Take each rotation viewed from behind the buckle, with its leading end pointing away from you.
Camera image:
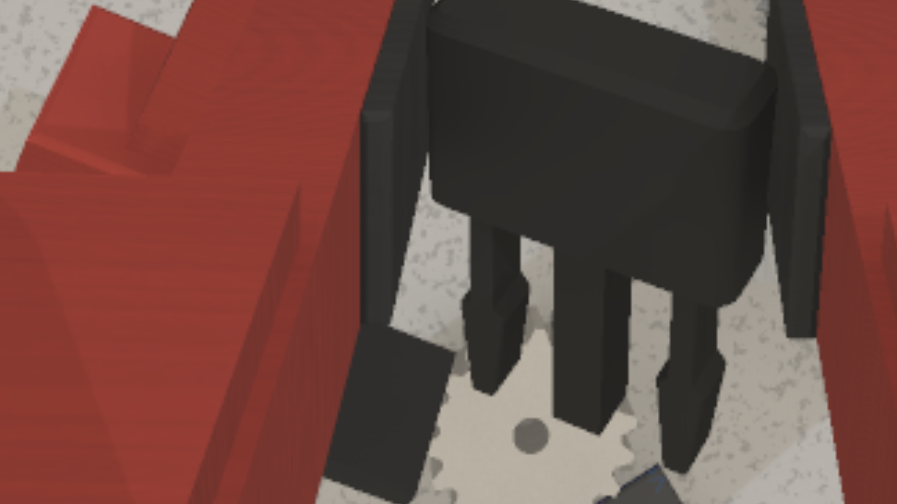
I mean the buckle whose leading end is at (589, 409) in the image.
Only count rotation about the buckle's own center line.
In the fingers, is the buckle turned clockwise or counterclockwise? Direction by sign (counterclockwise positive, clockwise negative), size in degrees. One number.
-25.7
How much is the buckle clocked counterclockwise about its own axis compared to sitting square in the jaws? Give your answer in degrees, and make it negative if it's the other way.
-25.7
